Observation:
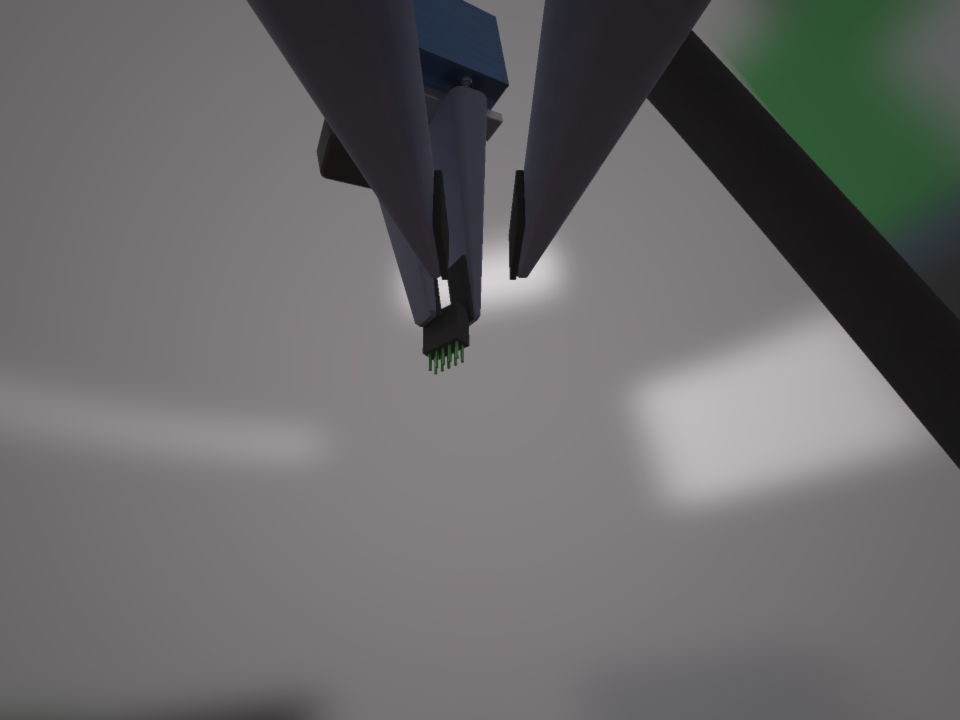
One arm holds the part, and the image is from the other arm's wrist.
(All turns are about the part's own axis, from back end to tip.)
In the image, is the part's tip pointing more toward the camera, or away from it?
Toward
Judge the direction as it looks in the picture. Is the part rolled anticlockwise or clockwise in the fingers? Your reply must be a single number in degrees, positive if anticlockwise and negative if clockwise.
-26
